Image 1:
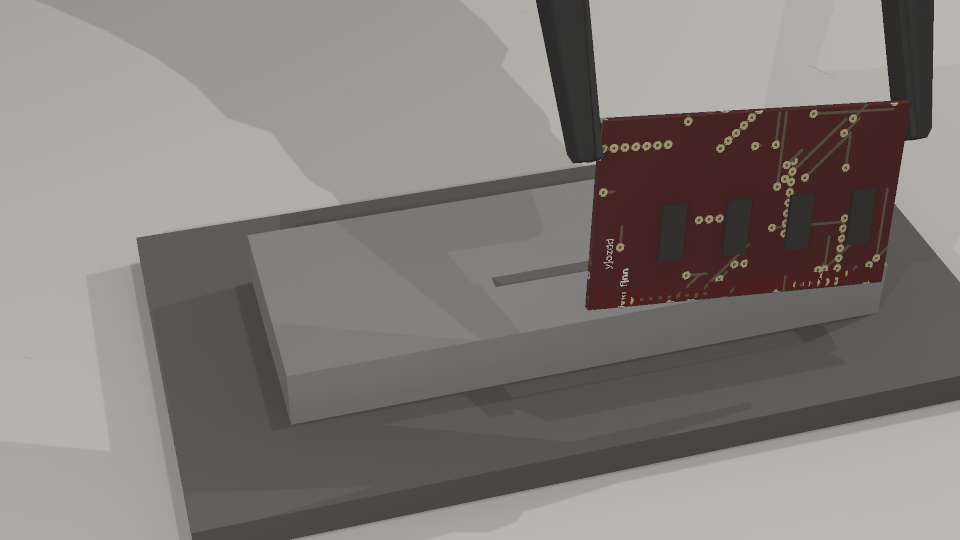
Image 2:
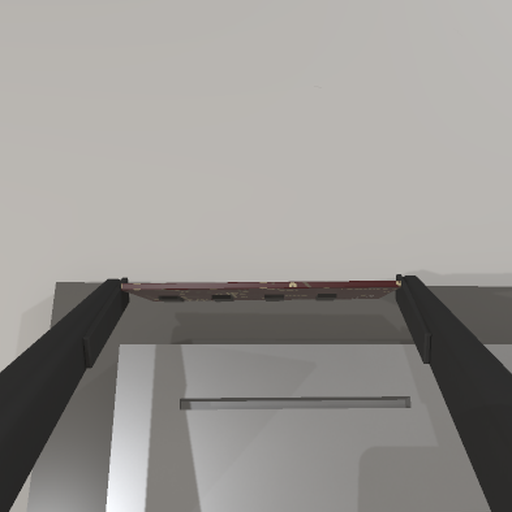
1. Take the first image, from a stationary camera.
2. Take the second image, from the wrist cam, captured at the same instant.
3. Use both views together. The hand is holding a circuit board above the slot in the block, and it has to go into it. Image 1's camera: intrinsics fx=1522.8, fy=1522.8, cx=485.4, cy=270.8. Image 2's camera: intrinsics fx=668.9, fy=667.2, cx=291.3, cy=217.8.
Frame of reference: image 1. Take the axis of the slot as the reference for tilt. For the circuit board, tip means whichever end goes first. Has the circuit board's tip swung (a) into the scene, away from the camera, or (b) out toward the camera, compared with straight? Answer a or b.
b
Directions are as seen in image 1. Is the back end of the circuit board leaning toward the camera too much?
No
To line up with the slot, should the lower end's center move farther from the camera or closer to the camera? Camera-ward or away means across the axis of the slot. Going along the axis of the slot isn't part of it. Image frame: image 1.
farther
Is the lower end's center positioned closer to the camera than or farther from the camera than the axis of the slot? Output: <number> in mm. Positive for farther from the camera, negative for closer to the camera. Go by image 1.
-21.6
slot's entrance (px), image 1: [639, 256]
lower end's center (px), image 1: [737, 294]
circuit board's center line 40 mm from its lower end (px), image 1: [759, 110]
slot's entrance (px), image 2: [297, 403]
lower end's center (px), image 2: [266, 297]
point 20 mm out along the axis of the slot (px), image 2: [305, 390]
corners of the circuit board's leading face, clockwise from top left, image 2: [157, 295], [373, 293], [374, 298], [157, 301]
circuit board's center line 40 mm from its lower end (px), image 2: [261, 285]
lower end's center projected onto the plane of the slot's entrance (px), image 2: [263, 307]
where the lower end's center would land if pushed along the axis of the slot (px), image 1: [731, 332]
